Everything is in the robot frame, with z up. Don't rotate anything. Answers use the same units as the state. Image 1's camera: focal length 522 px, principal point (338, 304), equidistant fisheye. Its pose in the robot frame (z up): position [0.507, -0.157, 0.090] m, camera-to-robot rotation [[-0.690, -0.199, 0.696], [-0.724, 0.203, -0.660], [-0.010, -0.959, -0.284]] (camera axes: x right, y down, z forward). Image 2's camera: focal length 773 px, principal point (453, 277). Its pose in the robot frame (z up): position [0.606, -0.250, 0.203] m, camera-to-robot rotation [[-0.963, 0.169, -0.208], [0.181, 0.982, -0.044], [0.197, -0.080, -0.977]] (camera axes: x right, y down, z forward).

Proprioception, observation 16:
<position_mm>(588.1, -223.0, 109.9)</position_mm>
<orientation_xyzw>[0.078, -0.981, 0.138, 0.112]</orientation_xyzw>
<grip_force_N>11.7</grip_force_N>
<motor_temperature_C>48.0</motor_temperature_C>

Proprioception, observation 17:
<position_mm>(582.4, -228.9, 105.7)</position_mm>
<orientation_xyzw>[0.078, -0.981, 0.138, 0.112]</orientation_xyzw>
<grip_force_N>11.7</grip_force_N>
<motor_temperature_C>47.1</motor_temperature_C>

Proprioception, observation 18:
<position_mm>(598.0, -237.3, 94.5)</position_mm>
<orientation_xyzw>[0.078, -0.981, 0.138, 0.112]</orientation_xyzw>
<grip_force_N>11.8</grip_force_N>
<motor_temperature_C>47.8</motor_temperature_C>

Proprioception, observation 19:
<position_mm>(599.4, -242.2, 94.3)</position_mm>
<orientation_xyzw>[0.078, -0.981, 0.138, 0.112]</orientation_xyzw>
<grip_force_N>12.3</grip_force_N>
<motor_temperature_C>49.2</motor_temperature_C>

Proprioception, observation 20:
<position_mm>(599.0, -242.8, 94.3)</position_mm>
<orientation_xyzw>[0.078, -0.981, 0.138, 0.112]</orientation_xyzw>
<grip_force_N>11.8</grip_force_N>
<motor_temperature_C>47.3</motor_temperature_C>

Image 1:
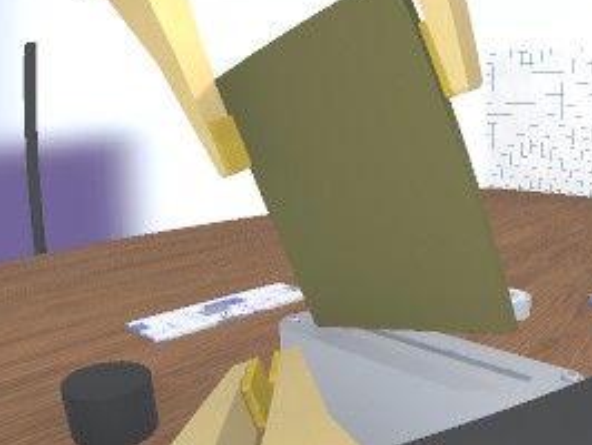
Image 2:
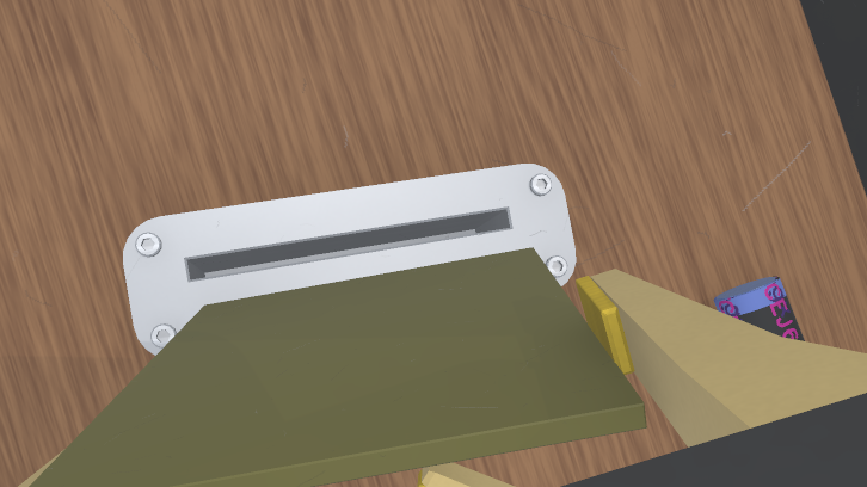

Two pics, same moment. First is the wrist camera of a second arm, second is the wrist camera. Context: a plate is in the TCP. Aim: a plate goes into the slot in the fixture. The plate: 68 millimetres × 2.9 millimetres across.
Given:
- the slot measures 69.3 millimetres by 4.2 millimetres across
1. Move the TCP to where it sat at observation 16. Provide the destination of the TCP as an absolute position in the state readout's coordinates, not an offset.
(588.1, -223.0, 109.9)
